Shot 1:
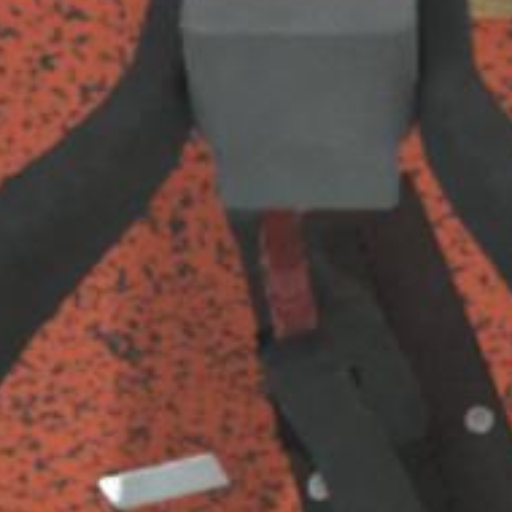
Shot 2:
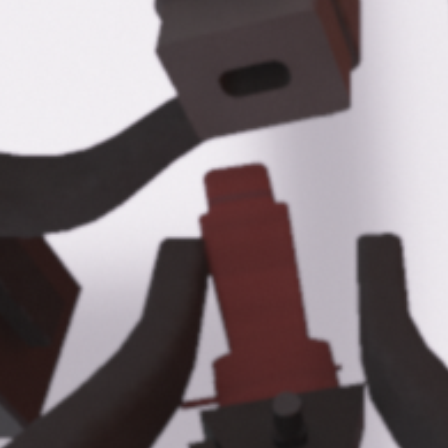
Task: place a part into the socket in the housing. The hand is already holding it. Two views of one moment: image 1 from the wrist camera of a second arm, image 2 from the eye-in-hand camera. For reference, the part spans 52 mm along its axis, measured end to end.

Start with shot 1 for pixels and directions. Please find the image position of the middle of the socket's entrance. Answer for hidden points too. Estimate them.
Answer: x=312, y=127
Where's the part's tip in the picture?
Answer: x=281, y=238
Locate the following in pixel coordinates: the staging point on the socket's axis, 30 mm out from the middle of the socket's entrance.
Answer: x=320, y=297
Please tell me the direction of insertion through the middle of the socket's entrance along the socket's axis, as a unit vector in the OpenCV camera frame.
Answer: [0.00, -0.78, -0.62]
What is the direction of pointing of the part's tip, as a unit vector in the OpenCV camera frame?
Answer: [0.00, -0.63, -0.78]
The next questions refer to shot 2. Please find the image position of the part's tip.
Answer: x=235, y=175
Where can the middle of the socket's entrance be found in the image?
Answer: x=255, y=79
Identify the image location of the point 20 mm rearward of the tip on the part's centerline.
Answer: x=256, y=278
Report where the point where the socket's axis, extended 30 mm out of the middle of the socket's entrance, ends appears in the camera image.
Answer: x=240, y=233
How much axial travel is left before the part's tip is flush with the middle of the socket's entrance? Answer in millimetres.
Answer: 14.8 mm
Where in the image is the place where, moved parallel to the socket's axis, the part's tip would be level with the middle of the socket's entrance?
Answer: x=242, y=104
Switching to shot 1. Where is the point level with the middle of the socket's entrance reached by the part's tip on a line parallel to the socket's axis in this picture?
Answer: x=275, y=148
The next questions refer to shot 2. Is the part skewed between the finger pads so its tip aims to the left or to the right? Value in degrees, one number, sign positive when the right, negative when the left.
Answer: -10.6
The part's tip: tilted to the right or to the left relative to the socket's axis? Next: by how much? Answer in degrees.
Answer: 11.4° left
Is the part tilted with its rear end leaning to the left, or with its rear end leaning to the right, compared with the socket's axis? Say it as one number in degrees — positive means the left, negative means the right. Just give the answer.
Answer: -11.4
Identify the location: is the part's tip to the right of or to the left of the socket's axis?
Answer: Left
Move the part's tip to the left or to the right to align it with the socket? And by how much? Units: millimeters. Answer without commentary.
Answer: 1.4 mm right
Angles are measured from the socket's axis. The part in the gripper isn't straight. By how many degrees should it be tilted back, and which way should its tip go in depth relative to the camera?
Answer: 5.0°, tip toward the camera
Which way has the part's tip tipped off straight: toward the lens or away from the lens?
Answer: Away from the lens, by 5.0°.
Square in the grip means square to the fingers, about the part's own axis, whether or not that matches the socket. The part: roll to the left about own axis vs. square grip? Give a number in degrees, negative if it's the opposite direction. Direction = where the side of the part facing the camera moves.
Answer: 0.2
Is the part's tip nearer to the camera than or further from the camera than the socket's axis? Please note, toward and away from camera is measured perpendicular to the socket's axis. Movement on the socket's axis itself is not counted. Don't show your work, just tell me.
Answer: Further
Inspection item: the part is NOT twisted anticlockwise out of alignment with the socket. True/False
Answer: True
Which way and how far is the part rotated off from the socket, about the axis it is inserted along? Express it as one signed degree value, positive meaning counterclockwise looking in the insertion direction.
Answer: -15.8°
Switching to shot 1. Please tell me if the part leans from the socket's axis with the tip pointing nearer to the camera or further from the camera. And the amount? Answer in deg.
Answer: 12.4° nearer
